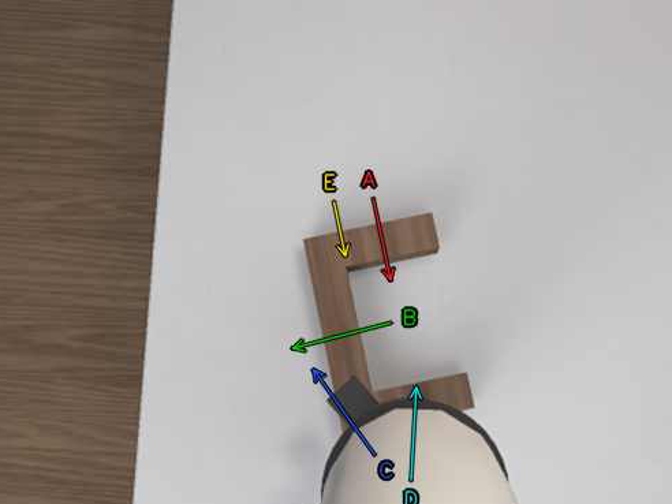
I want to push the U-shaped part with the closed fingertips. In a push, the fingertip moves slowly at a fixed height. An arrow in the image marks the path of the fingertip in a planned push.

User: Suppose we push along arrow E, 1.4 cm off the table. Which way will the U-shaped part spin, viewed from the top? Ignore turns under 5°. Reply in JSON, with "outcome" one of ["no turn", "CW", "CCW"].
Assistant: {"outcome": "no turn"}
